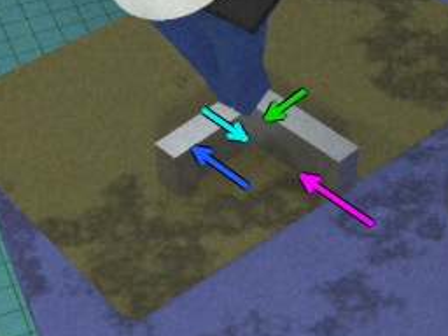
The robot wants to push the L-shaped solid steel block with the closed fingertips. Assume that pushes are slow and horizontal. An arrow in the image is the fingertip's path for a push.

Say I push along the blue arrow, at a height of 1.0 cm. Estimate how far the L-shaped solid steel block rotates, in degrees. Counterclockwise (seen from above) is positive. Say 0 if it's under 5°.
-21
